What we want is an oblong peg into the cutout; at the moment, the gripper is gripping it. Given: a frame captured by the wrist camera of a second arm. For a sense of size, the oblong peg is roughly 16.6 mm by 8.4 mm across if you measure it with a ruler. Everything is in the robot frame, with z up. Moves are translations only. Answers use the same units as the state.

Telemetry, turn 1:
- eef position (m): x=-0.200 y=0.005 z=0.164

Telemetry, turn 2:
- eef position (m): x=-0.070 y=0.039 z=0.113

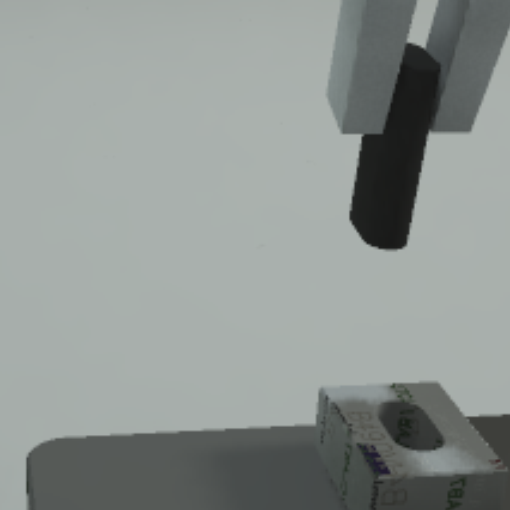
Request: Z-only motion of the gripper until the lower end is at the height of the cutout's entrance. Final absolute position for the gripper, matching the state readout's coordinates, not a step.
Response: x=-0.070 y=0.039 z=0.093
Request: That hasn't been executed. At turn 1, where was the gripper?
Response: x=-0.200 y=0.005 z=0.164
